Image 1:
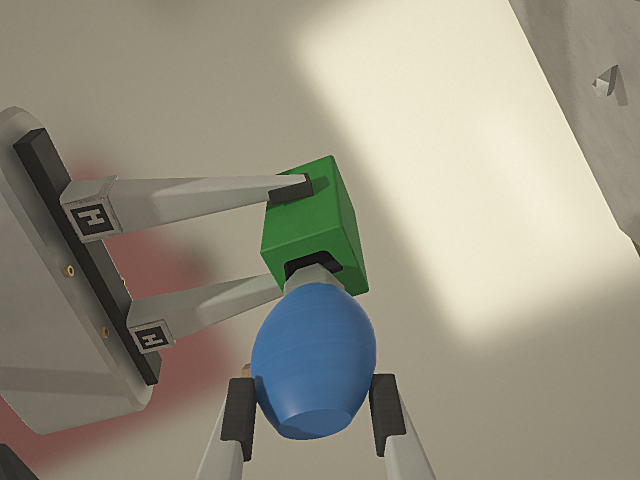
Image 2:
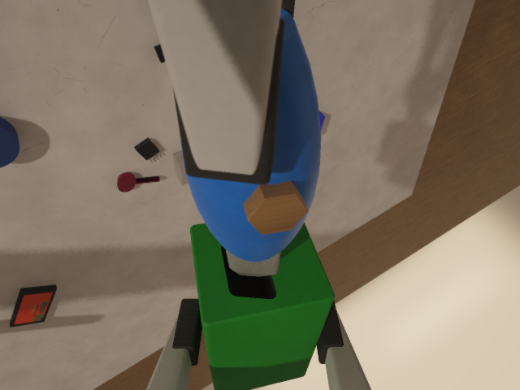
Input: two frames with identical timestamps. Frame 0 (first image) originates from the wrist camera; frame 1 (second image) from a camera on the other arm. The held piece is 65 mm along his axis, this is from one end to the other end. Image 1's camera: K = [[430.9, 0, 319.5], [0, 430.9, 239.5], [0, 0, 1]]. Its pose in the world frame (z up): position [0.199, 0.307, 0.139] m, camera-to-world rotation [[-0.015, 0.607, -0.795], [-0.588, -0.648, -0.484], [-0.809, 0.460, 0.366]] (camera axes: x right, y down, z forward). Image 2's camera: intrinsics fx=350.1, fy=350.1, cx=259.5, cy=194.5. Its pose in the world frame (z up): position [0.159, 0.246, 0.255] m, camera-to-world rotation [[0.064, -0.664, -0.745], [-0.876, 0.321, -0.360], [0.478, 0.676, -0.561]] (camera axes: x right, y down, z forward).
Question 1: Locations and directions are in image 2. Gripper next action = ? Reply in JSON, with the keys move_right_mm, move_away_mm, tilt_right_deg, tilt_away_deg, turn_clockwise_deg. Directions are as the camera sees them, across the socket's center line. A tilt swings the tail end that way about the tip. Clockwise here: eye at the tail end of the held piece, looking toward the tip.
{"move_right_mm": 0.0, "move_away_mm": 0.0, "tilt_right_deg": 0, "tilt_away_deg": 0, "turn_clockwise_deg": 0}
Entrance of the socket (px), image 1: (310, 267)
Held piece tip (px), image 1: (310, 272)
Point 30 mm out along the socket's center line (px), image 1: (311, 322)
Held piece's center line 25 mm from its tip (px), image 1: (311, 318)
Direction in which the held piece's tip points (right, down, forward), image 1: [-0.04, -0.58, 0.81]
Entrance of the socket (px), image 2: (246, 264)
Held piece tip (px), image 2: (246, 258)
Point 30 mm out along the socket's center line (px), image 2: (247, 191)
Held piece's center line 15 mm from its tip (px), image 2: (246, 224)
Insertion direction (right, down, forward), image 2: [-0.04, 0.70, 0.71]
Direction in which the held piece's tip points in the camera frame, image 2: [-0.04, 0.70, 0.71]
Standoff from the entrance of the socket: 3.0 mm
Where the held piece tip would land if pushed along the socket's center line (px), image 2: (246, 264)
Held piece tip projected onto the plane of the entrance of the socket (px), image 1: (310, 267)
